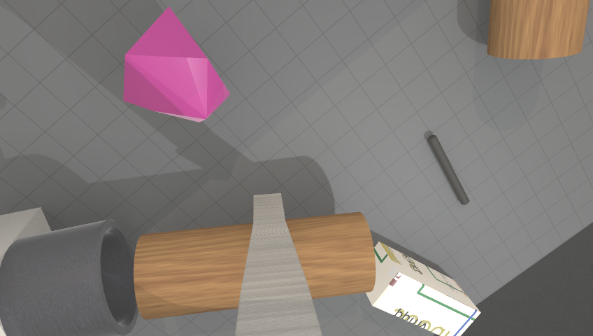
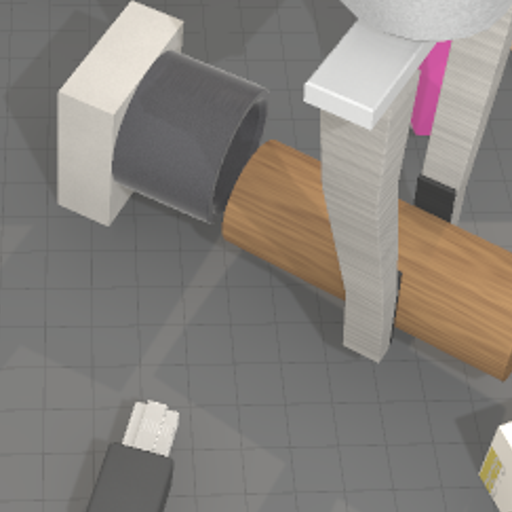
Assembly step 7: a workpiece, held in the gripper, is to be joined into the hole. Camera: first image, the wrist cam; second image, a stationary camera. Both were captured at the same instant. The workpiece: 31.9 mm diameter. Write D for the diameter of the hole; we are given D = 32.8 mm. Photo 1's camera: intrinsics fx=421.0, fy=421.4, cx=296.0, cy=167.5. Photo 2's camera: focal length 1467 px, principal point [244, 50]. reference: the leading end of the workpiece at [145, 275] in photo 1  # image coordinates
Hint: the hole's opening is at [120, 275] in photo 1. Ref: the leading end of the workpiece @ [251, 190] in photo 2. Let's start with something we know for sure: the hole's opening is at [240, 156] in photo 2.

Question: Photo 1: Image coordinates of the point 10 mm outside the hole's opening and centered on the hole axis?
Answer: [148, 269]
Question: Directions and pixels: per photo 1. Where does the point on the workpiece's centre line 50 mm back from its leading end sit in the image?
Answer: [275, 261]
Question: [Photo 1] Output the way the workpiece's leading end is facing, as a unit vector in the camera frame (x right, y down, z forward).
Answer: [-0.99, 0.09, -0.11]
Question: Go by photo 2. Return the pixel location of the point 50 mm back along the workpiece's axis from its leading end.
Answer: [407, 267]
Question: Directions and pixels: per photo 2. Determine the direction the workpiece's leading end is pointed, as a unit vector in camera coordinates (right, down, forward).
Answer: [-0.86, -0.39, 0.34]
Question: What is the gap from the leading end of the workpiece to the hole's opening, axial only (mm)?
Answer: 7 mm
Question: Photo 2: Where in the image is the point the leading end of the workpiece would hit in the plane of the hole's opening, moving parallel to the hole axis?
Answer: [230, 181]
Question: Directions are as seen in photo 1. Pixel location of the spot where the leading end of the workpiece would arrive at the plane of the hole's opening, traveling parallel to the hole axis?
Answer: [127, 279]
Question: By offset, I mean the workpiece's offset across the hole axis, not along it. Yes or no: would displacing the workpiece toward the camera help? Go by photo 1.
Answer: Yes
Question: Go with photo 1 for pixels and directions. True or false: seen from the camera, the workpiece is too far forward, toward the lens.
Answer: False
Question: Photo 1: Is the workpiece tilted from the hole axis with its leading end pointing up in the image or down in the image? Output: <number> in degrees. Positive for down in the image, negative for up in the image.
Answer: -6
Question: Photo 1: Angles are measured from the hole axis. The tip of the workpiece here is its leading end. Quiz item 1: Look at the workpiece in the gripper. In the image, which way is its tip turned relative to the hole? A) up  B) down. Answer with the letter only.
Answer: A
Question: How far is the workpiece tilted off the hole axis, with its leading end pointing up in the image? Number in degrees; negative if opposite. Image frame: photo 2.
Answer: 3
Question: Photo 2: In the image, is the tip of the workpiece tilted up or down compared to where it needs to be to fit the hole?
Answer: up
